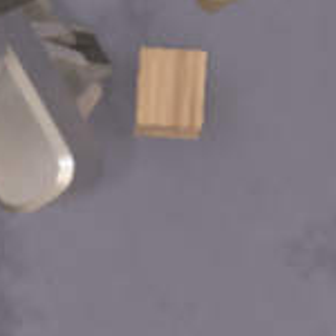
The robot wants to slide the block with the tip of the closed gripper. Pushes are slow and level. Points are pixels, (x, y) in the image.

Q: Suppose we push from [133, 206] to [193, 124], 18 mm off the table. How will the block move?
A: It slides, and turns counterclockwise by about 30° (seen from above).
